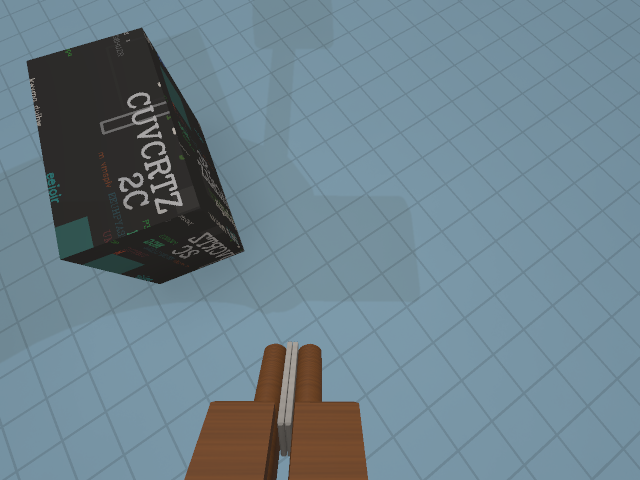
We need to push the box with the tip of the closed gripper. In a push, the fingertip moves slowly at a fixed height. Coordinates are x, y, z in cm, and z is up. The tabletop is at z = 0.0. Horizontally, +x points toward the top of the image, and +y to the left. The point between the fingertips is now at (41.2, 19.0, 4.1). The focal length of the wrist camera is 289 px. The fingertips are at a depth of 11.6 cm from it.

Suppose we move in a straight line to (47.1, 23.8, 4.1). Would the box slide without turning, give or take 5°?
Yes

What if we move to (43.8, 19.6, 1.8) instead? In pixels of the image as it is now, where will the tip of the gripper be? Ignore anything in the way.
(285, 296)
